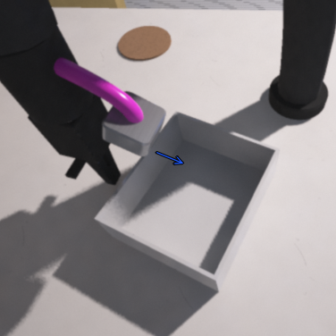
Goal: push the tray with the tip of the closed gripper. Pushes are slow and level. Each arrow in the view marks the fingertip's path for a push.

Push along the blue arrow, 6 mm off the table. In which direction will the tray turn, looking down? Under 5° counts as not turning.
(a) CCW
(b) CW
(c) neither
b
